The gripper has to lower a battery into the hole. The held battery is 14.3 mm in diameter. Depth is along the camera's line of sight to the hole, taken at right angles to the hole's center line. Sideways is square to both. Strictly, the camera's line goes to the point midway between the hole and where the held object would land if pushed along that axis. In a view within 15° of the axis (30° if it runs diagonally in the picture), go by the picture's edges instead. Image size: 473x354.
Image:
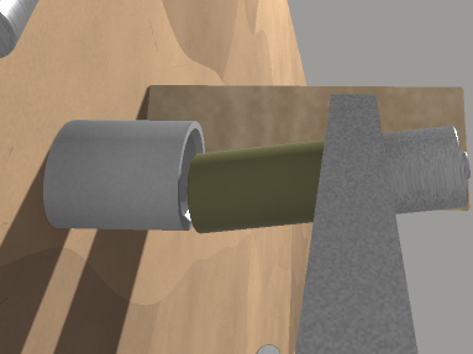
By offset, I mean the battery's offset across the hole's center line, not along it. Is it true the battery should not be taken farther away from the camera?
No
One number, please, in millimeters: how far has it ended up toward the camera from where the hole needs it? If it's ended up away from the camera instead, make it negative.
+2.8 mm
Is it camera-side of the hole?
Yes.
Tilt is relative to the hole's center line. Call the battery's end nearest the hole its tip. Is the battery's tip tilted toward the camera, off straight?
No.
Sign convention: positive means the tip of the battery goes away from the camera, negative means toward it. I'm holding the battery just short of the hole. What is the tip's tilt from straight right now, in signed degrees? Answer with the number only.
4
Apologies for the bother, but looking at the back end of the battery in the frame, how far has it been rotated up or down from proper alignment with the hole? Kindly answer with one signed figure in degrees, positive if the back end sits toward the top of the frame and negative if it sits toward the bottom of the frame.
+6°
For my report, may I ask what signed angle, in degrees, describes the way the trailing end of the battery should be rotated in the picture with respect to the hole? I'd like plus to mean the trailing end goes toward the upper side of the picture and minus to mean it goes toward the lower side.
-6°
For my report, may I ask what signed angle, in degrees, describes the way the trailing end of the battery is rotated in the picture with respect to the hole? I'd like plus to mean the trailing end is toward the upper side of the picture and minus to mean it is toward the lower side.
+6°
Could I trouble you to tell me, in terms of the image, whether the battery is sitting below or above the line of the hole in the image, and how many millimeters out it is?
Below, 3.4 mm
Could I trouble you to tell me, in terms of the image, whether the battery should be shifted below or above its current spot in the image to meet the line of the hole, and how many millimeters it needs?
Above, 3.4 mm
